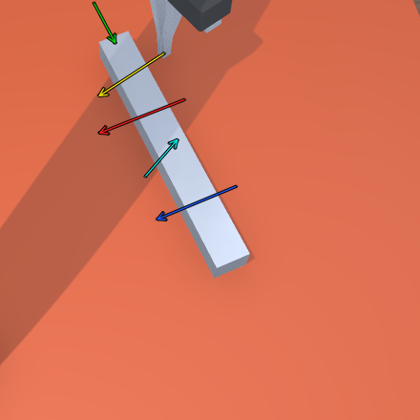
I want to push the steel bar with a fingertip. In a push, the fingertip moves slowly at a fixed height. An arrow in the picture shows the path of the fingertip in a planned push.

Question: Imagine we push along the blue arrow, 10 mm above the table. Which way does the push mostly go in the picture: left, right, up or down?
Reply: left

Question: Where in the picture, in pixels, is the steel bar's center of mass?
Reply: (168, 147)

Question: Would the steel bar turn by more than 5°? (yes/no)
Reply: yes
